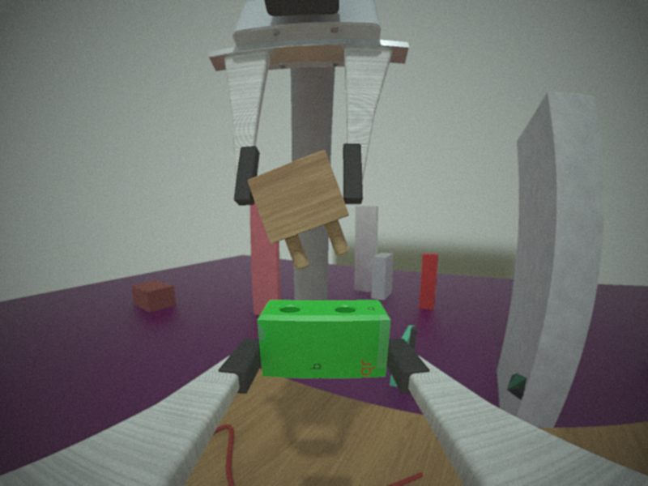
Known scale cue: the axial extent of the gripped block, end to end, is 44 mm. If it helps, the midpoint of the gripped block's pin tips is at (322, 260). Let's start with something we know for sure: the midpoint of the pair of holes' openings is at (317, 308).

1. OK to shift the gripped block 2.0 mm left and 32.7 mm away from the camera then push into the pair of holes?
Not yet. That move goes the wrong way. Tilt the gripped block's upper end 20° right, pivoting on its tip. Twist it 3° counterclockwise, as seen from its upper end. Move the gripped block 2.0 mm left and 32.7 mm towards the camera. Then push it straight in.

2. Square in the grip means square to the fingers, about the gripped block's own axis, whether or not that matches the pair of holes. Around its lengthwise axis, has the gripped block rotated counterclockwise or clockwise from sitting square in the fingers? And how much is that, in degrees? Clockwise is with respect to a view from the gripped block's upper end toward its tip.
0°

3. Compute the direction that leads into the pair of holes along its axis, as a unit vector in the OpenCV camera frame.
[0.00, 0.99, 0.12]

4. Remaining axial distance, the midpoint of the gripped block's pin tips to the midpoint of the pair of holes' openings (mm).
10.9 mm

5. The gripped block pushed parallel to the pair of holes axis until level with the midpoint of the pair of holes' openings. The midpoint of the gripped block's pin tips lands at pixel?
(322, 284)
